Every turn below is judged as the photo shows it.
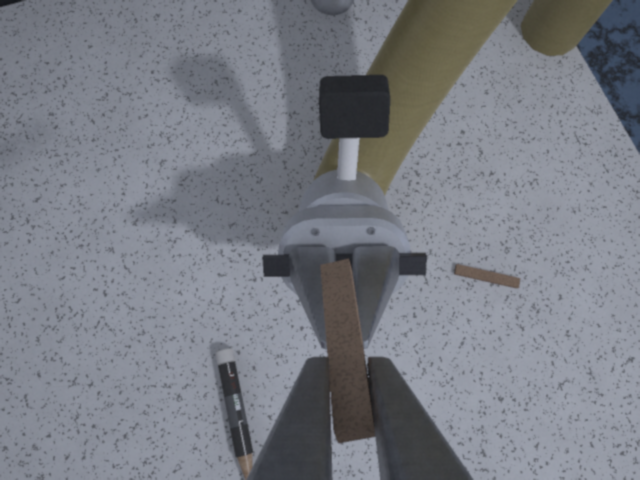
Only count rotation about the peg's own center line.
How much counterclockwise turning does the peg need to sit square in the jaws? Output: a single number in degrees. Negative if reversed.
-13
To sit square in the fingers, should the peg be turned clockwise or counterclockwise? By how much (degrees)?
Clockwise, 13°
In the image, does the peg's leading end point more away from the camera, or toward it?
Away
